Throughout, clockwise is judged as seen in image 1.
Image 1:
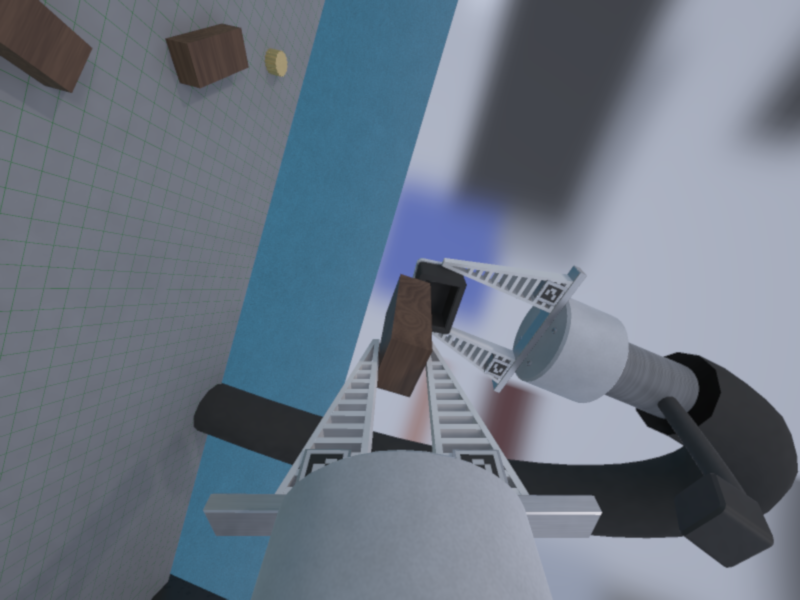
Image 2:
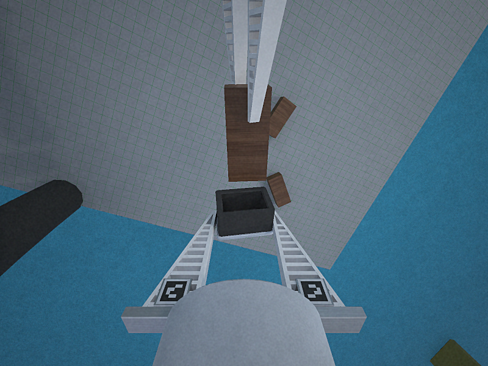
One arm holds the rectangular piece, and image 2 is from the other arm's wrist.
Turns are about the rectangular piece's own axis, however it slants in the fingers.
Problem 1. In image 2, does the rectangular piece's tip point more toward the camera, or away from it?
away
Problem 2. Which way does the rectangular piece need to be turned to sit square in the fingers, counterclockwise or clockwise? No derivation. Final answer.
counterclockwise
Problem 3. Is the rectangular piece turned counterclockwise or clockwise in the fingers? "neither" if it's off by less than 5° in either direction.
clockwise
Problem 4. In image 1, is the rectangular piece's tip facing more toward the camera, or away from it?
away
